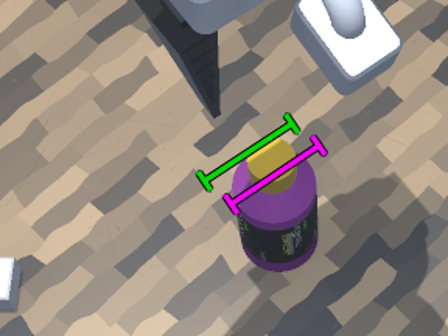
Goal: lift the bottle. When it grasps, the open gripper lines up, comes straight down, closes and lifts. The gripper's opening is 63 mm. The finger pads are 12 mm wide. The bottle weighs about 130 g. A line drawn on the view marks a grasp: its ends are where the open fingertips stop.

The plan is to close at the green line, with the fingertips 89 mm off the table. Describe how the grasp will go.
It slips out as the fingers close.
